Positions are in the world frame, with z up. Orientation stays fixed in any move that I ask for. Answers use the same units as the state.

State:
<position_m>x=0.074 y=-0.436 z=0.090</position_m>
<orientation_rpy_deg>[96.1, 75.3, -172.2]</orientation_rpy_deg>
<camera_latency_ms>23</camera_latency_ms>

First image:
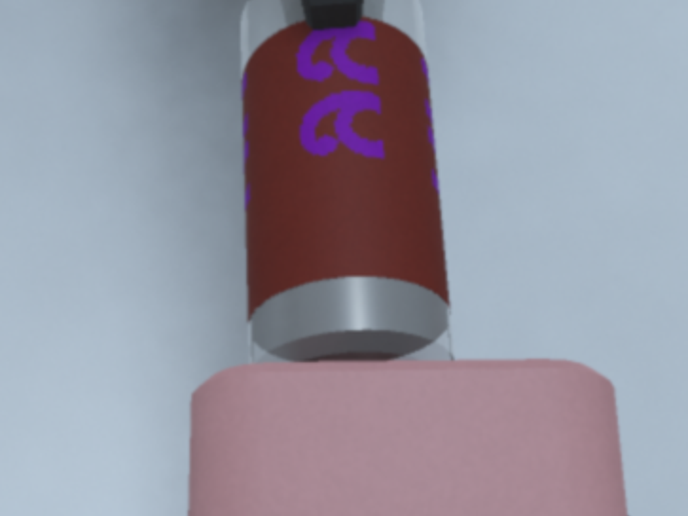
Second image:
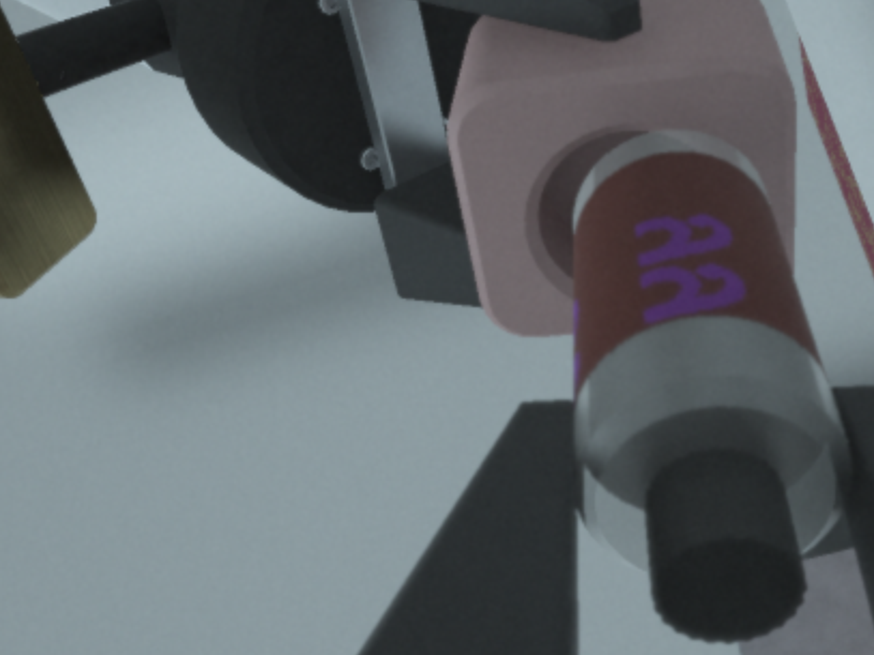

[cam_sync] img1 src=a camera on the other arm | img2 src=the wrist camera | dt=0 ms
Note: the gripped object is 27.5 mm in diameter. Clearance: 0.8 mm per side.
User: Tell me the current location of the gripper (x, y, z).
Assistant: x=0.074 y=-0.436 z=0.090

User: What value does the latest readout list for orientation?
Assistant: [96.1, 75.3, -172.2]
